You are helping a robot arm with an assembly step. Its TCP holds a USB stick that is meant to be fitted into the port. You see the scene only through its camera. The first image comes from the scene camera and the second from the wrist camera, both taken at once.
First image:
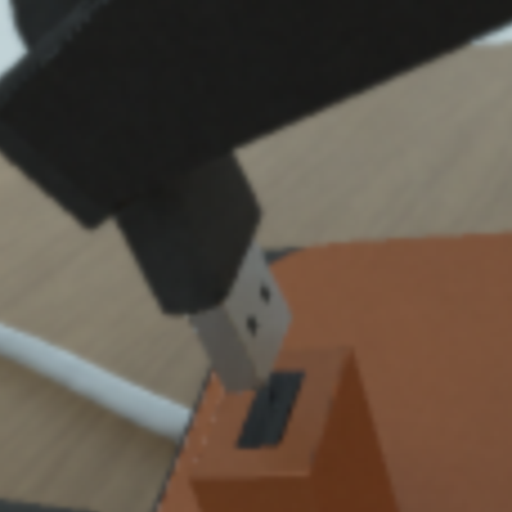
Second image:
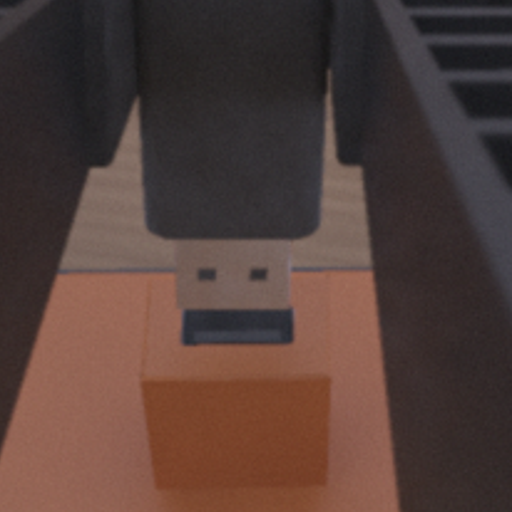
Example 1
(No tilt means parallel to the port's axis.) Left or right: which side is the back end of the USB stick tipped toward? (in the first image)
Left

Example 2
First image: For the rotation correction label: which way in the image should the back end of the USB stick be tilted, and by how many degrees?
Right, 7°

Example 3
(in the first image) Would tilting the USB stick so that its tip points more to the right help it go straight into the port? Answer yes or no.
no

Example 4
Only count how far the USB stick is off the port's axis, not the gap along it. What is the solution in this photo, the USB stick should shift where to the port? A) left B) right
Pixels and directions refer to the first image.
A

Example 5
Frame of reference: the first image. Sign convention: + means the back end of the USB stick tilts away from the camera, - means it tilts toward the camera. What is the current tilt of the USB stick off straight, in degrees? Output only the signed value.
+5

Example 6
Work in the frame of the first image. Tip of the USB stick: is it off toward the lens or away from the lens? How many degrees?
Toward the lens, 5°

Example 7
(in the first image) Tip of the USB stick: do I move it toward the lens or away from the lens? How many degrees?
Away from the lens, 5°
